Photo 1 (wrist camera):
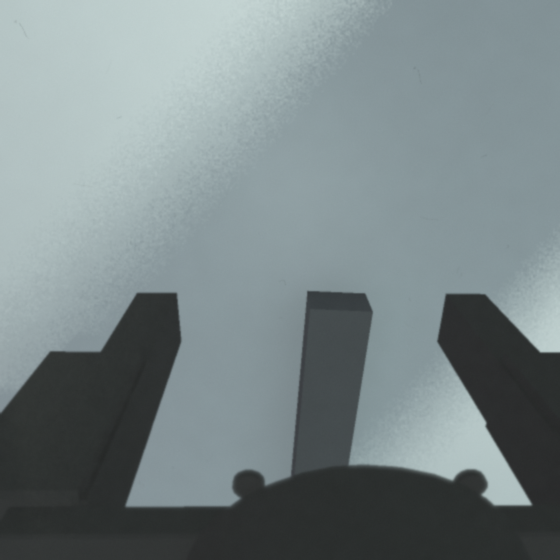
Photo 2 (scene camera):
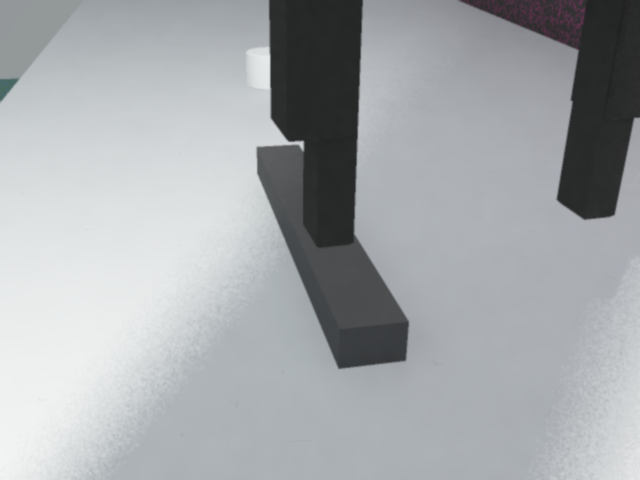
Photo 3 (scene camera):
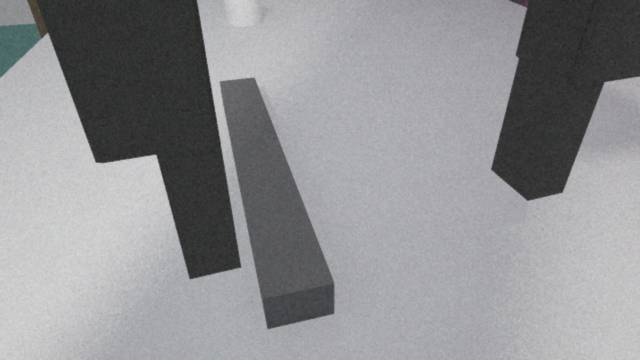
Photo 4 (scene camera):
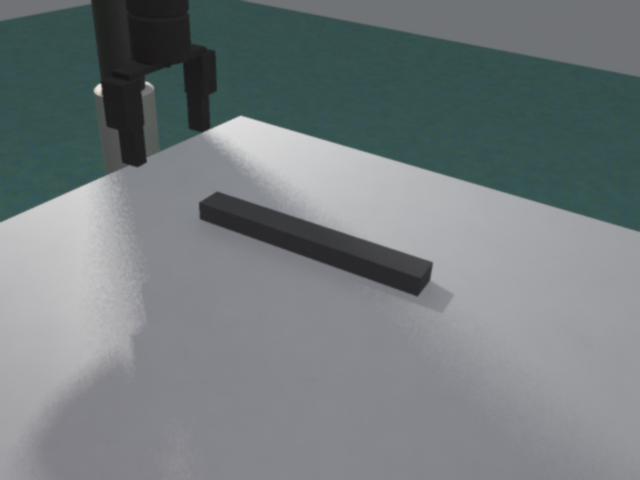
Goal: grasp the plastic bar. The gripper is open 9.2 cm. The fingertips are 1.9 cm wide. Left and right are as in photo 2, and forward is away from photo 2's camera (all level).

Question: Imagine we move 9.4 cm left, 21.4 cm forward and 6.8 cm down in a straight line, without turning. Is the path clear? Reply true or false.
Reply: true
